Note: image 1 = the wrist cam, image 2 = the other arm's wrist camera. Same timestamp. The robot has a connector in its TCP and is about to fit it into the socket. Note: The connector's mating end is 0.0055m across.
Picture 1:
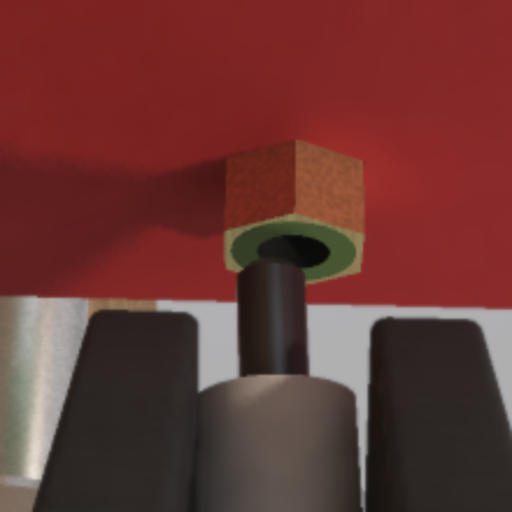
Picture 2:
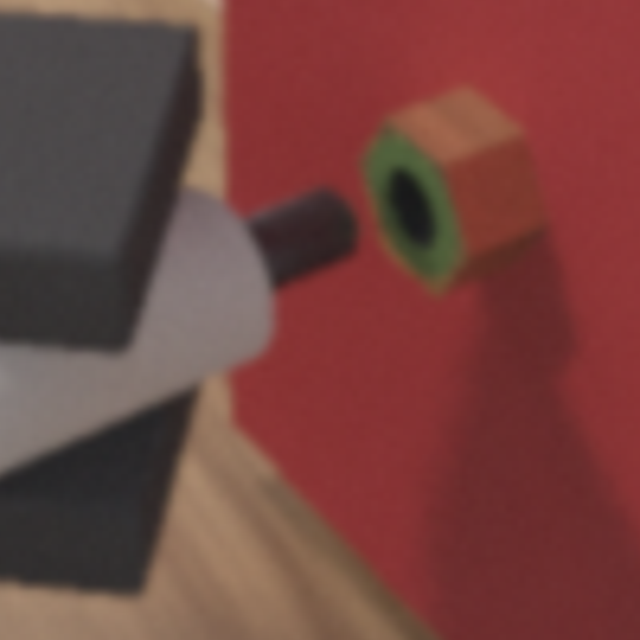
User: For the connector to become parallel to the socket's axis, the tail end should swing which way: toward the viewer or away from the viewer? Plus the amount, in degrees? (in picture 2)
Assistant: 6° away

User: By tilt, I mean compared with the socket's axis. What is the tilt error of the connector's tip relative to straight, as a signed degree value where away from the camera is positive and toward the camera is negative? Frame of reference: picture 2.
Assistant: +6°

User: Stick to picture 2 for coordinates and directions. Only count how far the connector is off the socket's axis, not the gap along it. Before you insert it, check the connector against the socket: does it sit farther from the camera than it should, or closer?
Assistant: Farther

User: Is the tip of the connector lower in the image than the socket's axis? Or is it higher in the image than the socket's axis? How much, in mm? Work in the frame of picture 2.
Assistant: 1.0 mm higher

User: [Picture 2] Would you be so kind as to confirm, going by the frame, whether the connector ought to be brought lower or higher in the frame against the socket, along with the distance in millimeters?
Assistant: Lower, 1.0 mm
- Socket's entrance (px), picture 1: [293, 252]
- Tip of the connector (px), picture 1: [270, 267]
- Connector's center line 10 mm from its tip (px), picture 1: [274, 388]
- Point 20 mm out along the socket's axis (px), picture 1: [290, 487]
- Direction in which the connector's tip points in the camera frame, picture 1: [-0.01, -0.86, 0.51]
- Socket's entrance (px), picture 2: [412, 208]
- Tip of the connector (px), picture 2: [343, 219]
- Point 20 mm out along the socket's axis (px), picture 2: [162, 308]
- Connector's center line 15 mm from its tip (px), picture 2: [168, 294]
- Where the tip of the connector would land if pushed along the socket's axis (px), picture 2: [382, 203]
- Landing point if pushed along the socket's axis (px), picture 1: [271, 230]

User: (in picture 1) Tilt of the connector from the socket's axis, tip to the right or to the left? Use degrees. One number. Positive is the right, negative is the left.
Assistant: -3

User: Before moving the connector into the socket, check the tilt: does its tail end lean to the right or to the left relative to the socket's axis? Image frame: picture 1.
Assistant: Right
